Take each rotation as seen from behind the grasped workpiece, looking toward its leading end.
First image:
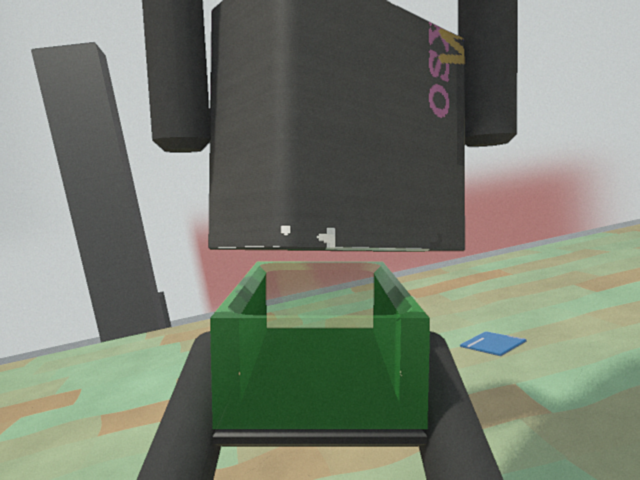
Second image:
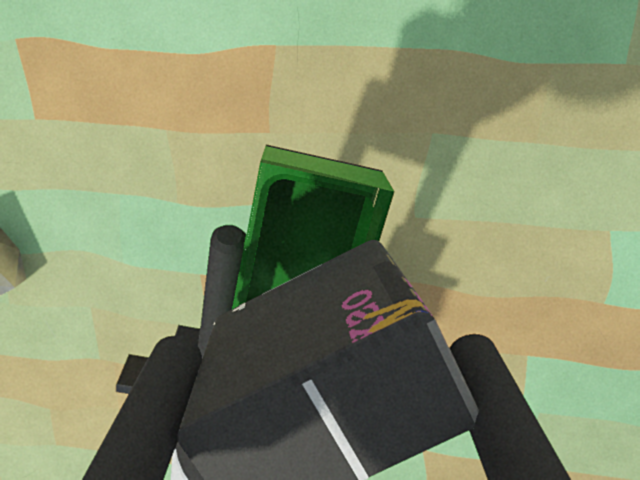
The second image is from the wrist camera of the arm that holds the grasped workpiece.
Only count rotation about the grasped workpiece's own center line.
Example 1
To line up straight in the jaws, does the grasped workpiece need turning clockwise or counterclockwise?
Clockwise

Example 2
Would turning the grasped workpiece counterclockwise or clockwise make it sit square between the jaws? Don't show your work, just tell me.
Clockwise
